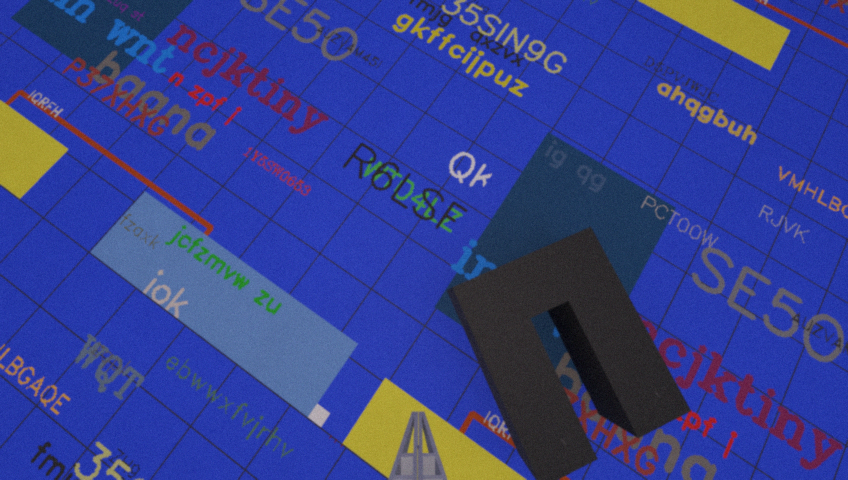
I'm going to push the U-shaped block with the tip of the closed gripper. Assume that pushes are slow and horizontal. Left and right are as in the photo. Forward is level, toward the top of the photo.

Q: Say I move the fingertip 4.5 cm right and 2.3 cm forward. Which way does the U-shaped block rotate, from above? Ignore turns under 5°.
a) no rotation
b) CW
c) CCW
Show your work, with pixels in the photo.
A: The push goes from (418, 415) to (514, 361).
In the photo, it goes mostly right.
The center of mass is at (550, 337).
The push's line passes through the center of mass.
Pushing right, through the center of mass, slides it with almost no turn.
Answer: a

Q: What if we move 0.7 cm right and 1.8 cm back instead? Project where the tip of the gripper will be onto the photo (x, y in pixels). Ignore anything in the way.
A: (434, 461)
